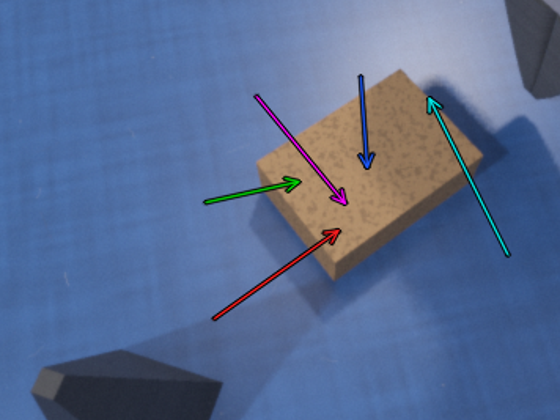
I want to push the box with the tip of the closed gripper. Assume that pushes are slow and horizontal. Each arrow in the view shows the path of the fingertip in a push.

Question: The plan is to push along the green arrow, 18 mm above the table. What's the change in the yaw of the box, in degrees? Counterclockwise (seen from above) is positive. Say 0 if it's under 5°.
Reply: 0
